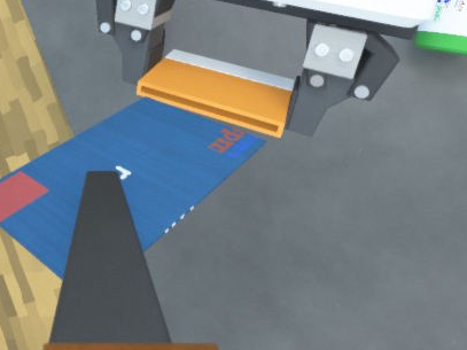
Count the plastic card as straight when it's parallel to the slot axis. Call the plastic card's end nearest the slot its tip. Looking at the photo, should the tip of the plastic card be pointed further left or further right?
It should be pointed further left.

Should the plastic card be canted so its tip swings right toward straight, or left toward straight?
Left

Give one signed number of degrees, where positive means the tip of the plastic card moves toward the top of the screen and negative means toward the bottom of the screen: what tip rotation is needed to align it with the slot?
-5.7

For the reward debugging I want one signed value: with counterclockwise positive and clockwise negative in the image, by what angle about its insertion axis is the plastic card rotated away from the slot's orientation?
7.7°

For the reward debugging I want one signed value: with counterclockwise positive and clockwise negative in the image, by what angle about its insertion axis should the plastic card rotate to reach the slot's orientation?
-7.7°

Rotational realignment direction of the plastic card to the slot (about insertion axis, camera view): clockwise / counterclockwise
clockwise

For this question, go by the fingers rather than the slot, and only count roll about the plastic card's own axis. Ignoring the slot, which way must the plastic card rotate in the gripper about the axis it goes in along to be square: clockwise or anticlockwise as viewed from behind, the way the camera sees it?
anticlockwise

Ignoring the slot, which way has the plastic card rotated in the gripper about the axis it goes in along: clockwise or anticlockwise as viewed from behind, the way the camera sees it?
clockwise
